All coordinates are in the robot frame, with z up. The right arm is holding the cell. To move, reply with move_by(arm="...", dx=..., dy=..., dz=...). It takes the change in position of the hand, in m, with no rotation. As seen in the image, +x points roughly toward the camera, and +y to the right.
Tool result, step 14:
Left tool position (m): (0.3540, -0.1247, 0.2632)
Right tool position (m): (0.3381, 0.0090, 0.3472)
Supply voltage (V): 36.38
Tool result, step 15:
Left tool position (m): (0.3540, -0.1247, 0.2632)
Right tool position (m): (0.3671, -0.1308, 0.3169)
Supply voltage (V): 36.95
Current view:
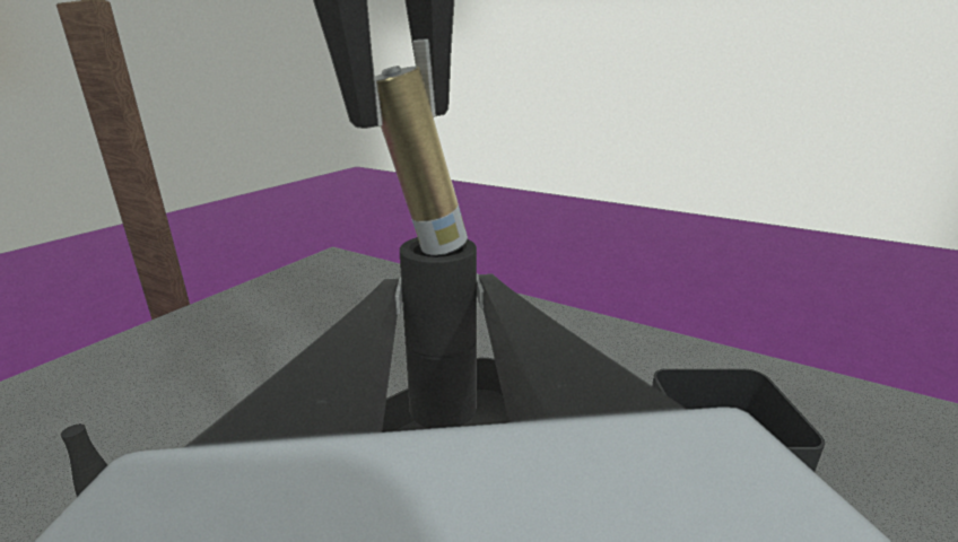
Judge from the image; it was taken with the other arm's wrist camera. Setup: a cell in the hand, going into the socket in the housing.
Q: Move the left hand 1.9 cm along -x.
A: move_by(arm="left", dx=-0.0190, dy=0.0000, dz=0.0000)

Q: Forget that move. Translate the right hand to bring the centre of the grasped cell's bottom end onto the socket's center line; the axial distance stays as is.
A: move_by(arm="right", dx=-0.0018, dy=-0.0024, dz=0.0000)
